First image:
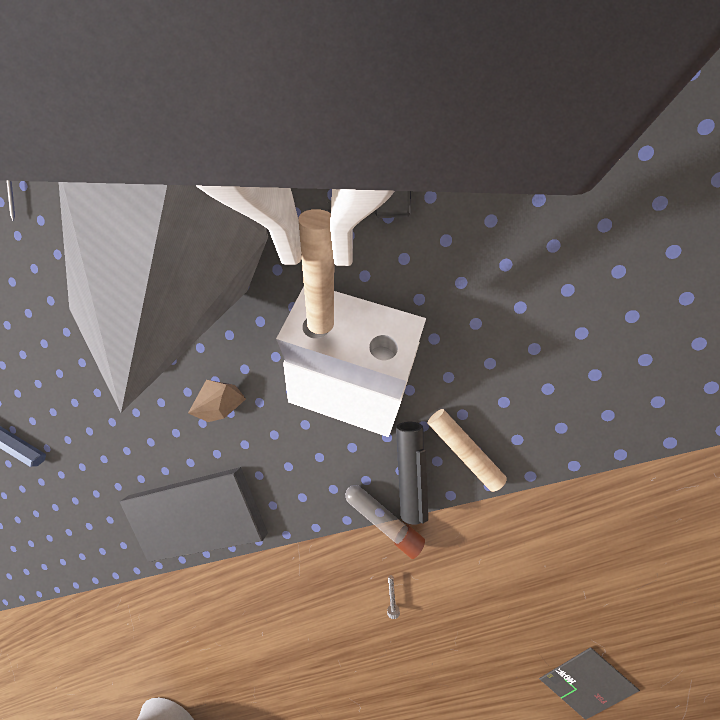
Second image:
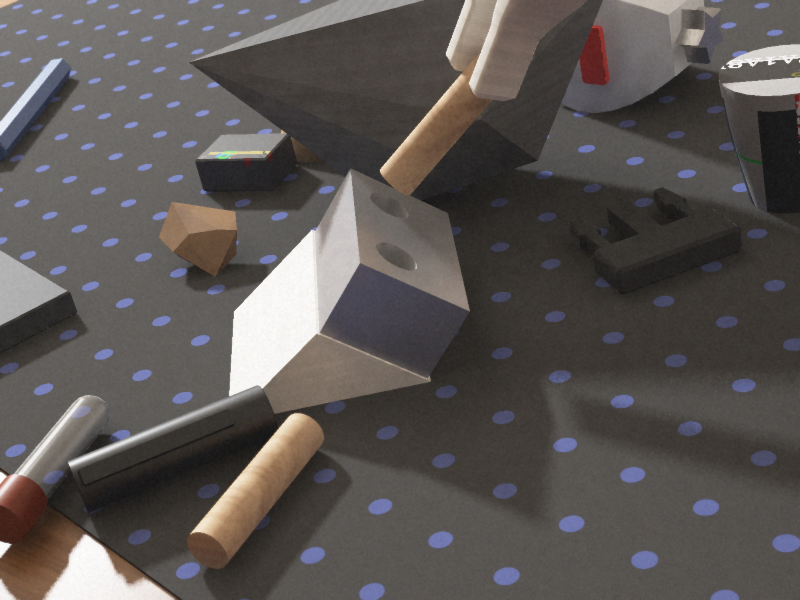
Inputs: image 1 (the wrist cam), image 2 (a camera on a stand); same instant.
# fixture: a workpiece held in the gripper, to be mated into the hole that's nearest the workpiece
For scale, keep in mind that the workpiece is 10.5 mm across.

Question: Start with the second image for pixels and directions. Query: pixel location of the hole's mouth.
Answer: (389, 205)
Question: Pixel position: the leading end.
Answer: (395, 181)
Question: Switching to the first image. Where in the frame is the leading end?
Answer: (320, 324)
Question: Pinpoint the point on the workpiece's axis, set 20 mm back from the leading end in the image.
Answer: (319, 285)
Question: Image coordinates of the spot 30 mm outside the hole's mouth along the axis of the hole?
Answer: (307, 280)
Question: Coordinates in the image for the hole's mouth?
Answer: (316, 326)
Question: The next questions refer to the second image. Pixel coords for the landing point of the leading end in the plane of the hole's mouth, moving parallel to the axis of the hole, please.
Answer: (380, 207)
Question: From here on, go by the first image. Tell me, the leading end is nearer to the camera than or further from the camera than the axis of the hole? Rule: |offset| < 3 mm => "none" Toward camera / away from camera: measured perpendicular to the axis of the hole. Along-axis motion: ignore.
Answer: Nearer
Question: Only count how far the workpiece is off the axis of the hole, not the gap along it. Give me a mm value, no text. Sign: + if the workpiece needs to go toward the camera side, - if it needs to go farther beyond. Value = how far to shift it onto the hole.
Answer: -4
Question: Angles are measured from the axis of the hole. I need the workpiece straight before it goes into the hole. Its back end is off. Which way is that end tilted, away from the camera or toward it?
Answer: Away from the camera.
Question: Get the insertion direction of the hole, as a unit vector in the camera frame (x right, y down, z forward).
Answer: [-0.02, 0.44, 0.90]
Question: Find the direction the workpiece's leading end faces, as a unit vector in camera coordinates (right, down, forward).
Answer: [-0.07, 0.59, 0.80]
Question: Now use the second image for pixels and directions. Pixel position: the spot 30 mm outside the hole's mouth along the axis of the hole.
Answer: (442, 113)
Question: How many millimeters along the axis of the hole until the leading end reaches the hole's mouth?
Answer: 8 mm
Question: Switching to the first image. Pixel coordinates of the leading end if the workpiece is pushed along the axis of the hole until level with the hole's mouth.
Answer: (322, 334)
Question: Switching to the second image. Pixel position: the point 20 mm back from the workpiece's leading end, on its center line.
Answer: (443, 126)
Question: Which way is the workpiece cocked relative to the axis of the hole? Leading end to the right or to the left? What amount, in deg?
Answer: 10° left
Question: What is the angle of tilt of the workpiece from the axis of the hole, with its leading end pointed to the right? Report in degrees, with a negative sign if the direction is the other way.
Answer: -10
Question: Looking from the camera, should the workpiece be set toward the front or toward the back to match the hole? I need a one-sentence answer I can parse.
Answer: It should be set toward the back.
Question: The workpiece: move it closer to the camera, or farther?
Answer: Farther
